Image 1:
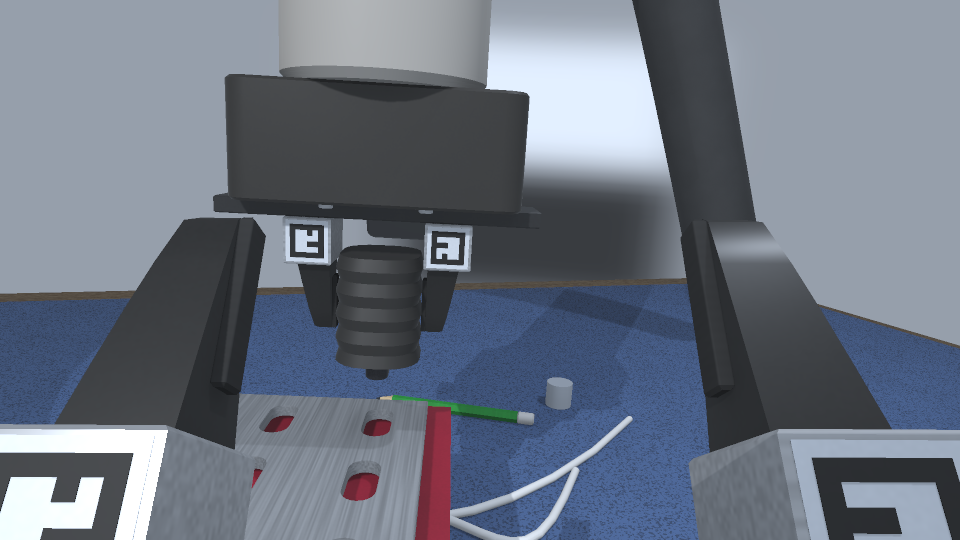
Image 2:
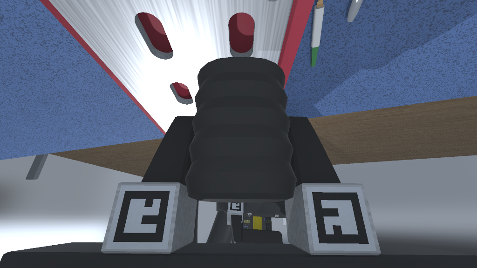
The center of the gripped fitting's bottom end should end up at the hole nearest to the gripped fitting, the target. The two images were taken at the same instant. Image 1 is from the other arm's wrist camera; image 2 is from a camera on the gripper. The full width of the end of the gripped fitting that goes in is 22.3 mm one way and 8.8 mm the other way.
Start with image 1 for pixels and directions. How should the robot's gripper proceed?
It's lined up and straight, so push it straight in.
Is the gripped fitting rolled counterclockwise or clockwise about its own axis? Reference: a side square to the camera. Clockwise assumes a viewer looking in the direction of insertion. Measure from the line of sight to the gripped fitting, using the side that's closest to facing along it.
Clockwise
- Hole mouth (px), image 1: (377, 421)
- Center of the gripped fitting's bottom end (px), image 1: (378, 370)
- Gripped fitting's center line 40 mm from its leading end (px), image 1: (381, 272)
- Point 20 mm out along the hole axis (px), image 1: (378, 375)
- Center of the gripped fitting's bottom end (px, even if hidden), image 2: (241, 77)
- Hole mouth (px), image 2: (241, 39)
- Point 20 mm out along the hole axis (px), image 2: (241, 73)
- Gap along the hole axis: 0.0223 m
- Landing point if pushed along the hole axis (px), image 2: (241, 39)
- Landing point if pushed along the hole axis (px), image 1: (377, 421)
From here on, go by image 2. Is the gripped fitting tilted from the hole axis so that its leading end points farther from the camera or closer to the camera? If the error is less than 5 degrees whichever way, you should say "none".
none
